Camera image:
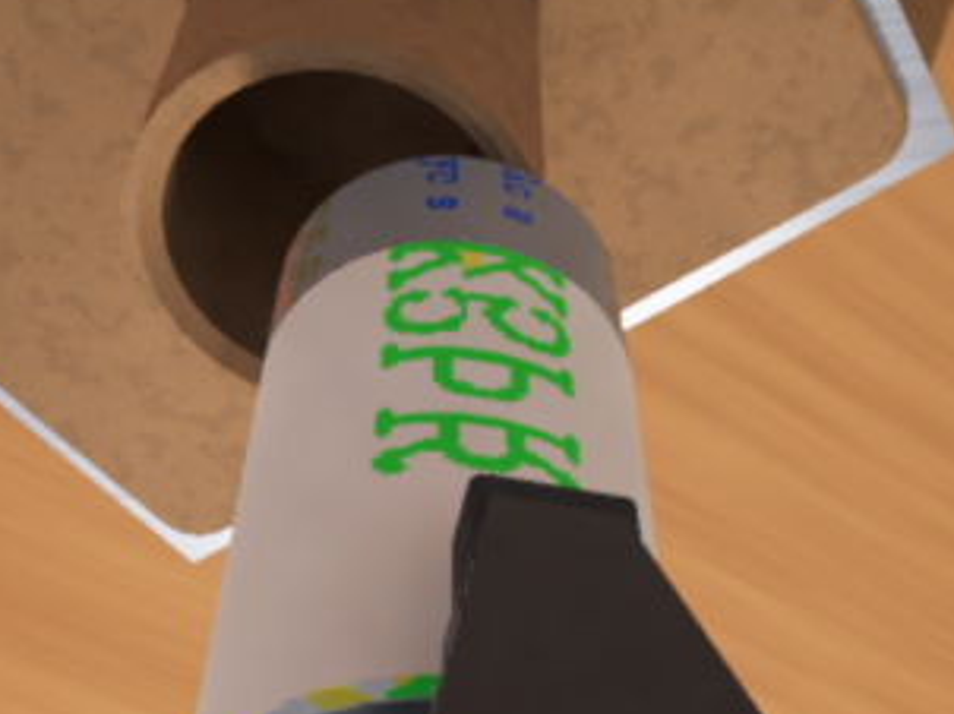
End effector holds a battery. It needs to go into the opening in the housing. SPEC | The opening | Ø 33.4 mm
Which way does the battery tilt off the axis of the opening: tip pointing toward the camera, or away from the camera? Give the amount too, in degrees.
Away, 2°
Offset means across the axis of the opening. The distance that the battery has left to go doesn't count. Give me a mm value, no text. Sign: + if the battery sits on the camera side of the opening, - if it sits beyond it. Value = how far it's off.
-4.2
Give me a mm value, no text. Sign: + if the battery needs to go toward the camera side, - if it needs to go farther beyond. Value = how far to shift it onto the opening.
4.2
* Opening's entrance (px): (336, 252)
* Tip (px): (449, 315)
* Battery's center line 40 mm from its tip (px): (442, 612)
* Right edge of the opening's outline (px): (509, 272)
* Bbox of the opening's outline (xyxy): [159, 80, 511, 392]
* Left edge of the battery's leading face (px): (279, 297)
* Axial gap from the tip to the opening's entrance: 2.1 mm
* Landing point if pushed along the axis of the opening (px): (450, 303)
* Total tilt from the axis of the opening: 2°
